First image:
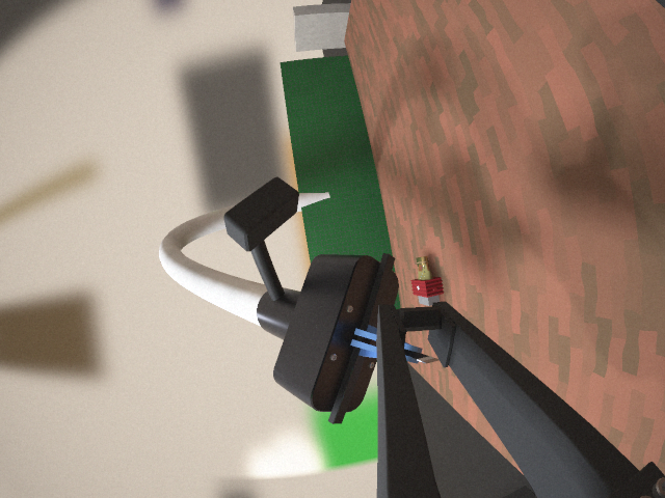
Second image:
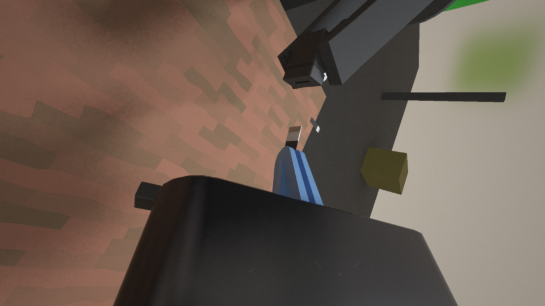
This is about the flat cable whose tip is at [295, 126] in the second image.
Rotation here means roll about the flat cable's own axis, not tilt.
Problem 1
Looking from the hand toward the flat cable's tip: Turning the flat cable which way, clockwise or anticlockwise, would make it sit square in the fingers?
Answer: anticlockwise
